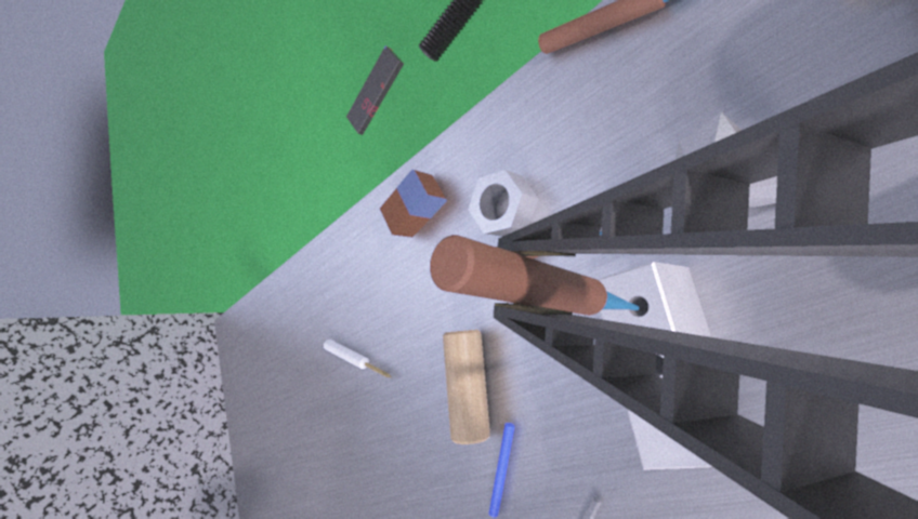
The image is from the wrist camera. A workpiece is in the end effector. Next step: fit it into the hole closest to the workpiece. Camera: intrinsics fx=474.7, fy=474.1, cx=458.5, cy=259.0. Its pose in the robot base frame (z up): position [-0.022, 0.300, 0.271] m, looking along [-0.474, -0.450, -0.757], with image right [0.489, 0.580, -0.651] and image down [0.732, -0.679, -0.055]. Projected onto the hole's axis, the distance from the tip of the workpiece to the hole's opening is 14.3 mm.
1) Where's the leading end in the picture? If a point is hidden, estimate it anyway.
[636, 308]
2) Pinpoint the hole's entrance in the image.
[638, 306]
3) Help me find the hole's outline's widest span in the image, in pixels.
22 px
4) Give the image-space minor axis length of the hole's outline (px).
21 px
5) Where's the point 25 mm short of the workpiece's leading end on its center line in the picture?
[614, 302]
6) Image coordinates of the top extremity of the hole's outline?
[637, 295]
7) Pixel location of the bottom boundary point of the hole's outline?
[639, 317]
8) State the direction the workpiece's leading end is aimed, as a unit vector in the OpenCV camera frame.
[0.63, 0.16, 0.76]
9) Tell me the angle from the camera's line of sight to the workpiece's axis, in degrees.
19°
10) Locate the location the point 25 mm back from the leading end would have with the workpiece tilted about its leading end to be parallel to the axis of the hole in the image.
[612, 309]
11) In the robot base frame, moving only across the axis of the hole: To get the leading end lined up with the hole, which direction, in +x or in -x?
-x
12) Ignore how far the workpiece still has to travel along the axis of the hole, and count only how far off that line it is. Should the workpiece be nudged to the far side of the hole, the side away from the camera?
Yes
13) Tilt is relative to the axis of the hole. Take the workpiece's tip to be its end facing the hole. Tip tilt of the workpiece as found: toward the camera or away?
As found, the tip is tilted 2° away from the camera.
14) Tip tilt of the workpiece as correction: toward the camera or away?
As correction, the tip should be tilted 2° toward the camera.
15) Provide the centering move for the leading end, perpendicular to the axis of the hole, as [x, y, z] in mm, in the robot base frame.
[-3.2, -3.2, 0.0]
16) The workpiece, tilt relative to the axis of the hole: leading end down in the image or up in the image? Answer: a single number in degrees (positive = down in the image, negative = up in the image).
6
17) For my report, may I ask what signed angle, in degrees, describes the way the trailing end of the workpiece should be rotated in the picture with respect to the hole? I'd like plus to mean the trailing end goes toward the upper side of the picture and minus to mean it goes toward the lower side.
-6°
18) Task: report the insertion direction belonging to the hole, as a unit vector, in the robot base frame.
[0.00, 0.00, -1.00]
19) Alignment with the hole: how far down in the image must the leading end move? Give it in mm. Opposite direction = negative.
-0.7
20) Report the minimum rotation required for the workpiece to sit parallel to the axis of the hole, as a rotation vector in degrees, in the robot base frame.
[5, 4, 0]
